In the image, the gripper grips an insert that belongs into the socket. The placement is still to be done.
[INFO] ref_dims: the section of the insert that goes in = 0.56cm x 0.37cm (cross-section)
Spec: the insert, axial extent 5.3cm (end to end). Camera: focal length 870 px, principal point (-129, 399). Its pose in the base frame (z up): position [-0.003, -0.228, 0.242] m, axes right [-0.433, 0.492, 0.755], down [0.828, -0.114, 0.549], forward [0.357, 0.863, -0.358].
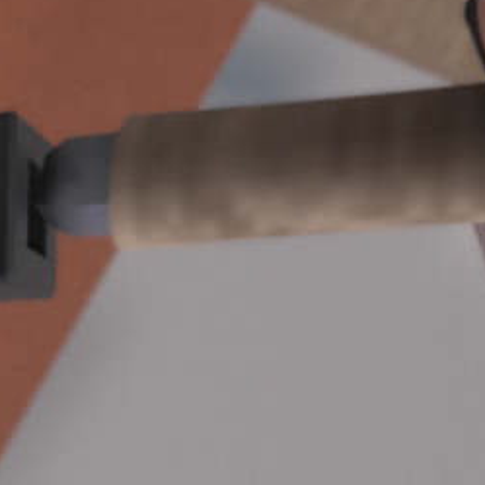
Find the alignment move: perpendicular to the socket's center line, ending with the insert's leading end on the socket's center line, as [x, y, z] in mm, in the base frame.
[1.1, -0.2, 0.7]

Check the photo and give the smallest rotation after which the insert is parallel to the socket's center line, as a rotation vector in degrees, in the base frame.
[-3, -2, -2]

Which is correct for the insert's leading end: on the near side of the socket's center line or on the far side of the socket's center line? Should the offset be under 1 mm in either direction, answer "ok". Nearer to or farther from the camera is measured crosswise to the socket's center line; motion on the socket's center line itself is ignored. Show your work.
Tip at (46, 189), socket at (38, 209)
Gap along the axis ≈ 0.5 mm
Pushed straight in, it lands at (38, 190)
Its miss has a component of 1.7 px to the far side
Scale that way ≈ 4.57 px/mm
Offset = 1.7 / 4.57 = 0.4 mm
So: ok

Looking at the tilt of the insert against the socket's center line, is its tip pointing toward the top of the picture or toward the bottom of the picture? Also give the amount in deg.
1 degree up

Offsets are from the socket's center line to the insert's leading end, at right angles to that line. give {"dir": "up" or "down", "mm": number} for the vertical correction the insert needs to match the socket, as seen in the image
{"dir": "down", "mm": 1.3}

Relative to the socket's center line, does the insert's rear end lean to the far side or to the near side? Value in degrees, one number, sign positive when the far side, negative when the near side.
-4

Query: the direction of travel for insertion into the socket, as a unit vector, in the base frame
[0.54, 0.00, -0.84]

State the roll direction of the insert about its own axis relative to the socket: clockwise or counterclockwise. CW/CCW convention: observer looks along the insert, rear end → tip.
Clockwise

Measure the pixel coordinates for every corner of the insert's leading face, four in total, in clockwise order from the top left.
(44, 154), (57, 176), (47, 223), (34, 203)

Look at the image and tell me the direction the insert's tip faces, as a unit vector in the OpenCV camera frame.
[-0.84, -0.05, 0.55]

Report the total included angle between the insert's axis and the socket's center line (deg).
4
